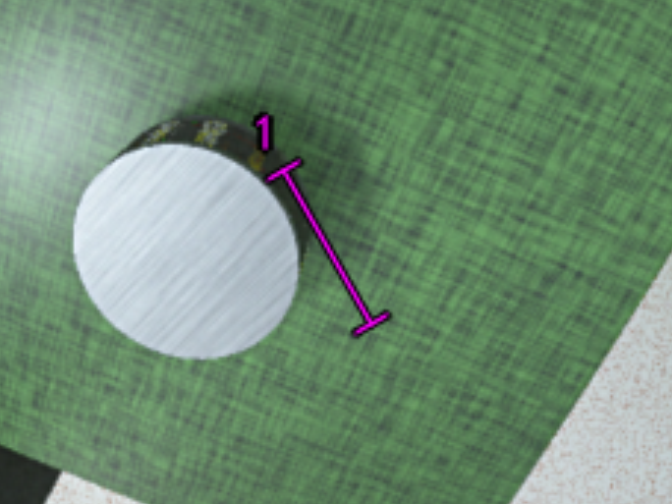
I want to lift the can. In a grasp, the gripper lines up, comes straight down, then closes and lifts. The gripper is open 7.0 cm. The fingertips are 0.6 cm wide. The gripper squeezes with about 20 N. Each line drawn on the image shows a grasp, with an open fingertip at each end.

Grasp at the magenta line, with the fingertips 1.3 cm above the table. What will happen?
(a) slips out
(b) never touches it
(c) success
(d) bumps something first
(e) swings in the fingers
d
